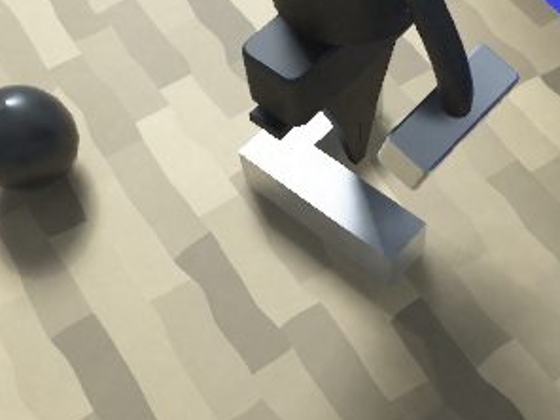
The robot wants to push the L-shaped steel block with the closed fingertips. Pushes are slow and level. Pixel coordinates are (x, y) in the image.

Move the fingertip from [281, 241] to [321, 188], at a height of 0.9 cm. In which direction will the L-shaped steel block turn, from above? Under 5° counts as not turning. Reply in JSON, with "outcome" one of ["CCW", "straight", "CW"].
{"outcome": "straight"}
